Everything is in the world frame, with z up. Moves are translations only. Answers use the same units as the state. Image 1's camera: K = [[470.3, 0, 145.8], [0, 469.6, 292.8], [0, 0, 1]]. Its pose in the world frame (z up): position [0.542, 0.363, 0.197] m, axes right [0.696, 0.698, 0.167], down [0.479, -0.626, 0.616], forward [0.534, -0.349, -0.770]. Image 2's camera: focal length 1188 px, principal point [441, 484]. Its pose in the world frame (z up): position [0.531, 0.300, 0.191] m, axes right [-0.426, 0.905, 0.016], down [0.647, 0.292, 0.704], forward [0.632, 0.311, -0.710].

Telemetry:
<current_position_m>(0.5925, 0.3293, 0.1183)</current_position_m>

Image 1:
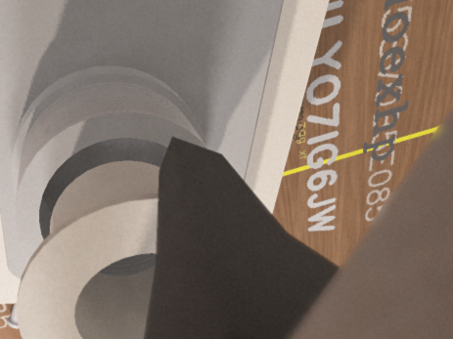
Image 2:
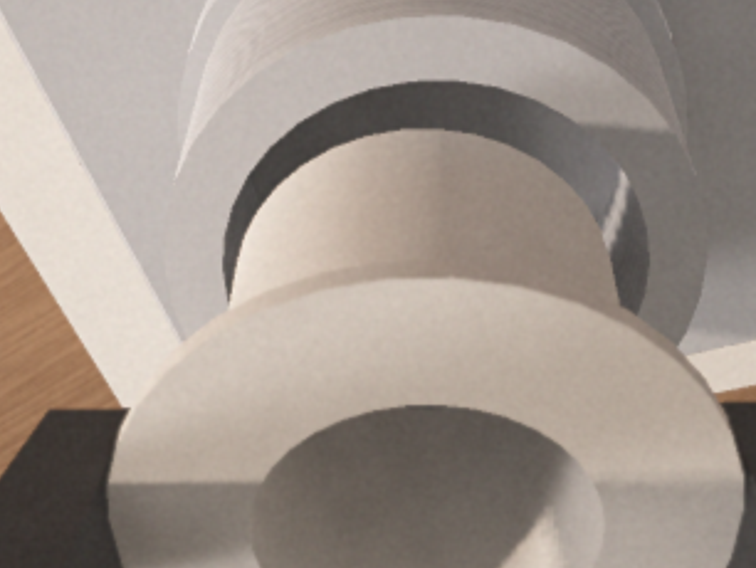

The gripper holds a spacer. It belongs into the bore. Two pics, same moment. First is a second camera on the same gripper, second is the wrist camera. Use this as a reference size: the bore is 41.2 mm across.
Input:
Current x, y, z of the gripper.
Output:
(0.5925, 0.3293, 0.1183)
